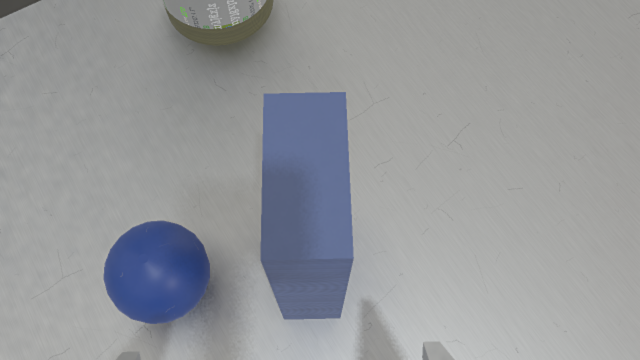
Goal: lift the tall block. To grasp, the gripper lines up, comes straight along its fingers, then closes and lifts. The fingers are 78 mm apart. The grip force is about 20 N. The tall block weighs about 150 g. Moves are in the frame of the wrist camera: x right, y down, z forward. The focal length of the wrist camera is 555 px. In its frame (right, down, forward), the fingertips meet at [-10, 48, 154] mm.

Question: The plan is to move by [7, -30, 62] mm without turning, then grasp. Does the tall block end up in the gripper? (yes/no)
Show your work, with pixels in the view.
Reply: Open fingertips: [210, 229] and [411, 223]
Their height above the table: 60 mm
Way in: clear.
The fingers overlap it by 40 mm from their tips.
Width at the pads: 26 mm
Once gripped, the pads press on it head-on.
Weight: about 150 g
Center of mass: [309, 227]
The pads can hold that.
Answer: yes
